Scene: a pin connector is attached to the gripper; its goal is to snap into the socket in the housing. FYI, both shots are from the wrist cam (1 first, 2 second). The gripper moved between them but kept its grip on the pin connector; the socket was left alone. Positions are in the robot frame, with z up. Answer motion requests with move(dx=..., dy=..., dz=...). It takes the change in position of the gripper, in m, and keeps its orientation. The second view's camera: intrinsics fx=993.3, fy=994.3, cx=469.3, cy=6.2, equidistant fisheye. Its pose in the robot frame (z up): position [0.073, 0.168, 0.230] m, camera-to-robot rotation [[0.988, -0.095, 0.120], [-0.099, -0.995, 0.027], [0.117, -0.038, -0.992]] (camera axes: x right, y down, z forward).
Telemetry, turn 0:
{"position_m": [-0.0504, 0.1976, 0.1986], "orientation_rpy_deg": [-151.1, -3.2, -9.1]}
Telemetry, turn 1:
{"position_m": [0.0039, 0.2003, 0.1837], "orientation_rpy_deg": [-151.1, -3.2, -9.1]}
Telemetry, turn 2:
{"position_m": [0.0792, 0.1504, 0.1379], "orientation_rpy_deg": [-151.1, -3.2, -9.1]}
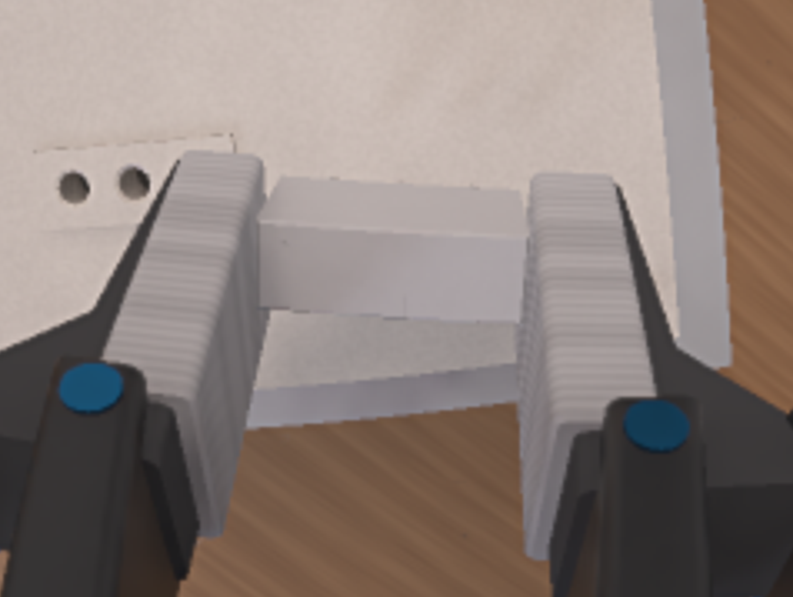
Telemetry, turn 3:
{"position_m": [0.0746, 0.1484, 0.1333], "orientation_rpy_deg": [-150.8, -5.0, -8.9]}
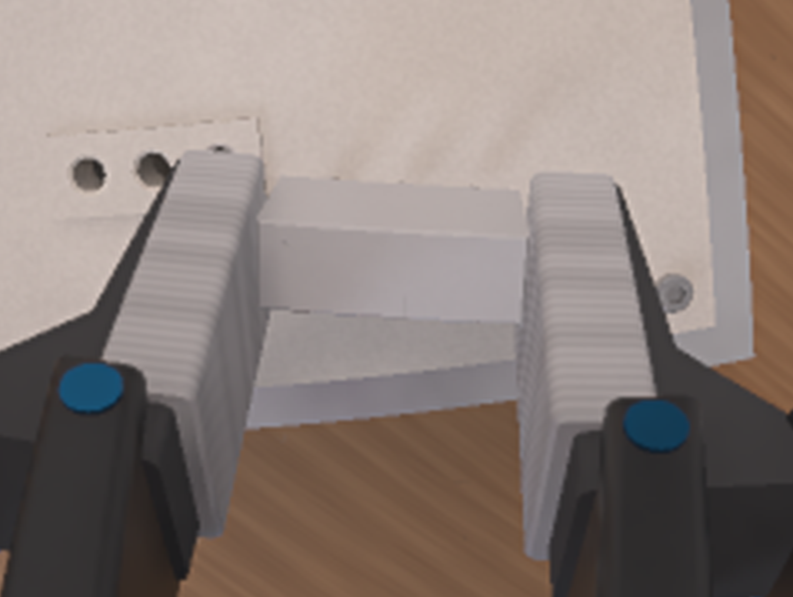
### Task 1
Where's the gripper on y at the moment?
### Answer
0.1484 m

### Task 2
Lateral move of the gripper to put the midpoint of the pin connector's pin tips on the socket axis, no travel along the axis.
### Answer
move(dx=-0.0286, dy=0.0054, dz=0.0000)

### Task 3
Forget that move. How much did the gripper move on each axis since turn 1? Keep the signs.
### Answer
[0.0707, -0.0519, -0.0504]

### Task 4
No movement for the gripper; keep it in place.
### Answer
move(dx=0.0000, dy=0.0000, dz=0.0000)
